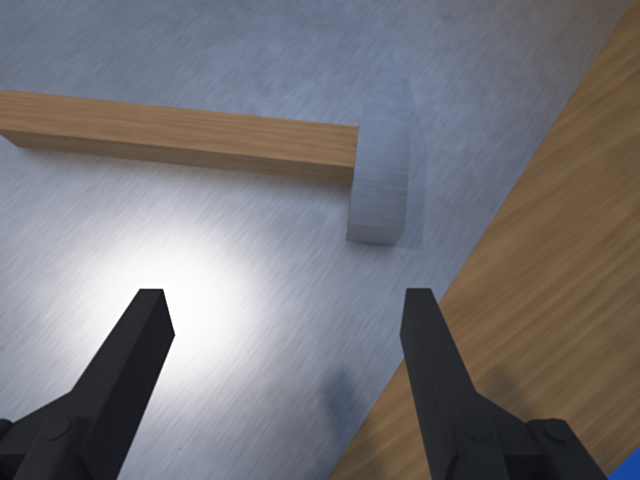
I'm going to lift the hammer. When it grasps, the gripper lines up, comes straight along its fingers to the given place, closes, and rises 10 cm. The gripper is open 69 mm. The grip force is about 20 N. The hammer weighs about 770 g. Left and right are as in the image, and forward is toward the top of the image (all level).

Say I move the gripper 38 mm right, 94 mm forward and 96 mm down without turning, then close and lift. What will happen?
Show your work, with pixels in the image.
Open fingertips: (308, 172) and (426, 172)
Their height above the table: 22 mm
Way in: clear.
The fingers overlap it by 24 mm from their tips.
Width at the pads: 34 mm
Once gripped, the pads press on it head-on.
Weight: about 770 g
Center of mass: (356, 158)
The pads can hold that.
Answer: It's held firmly, and lifts cleanly.

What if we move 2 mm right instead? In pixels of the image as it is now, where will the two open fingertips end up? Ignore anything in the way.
(178, 312) and (410, 313)

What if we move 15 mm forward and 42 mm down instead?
(209, 289) and (380, 289)

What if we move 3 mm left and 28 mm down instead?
(189, 323) and (379, 323)

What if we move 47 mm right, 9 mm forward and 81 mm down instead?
(324, 315) and (465, 315)

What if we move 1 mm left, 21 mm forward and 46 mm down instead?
(212, 275) and (377, 276)
